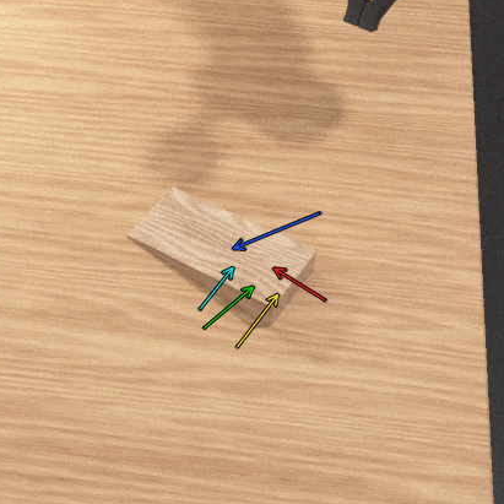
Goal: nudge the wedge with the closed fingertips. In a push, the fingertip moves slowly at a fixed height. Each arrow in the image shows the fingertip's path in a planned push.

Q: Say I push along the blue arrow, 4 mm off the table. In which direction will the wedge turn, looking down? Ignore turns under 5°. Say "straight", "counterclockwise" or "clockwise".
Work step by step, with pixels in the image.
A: The push goes from (319, 213) to (233, 248).
In the image, it goes mostly left.
The center of mass is at (238, 258).
The push's line passes above the center of mass.
Pushing left, above the center of mass, turns it counterclockwise.
Answer: counterclockwise
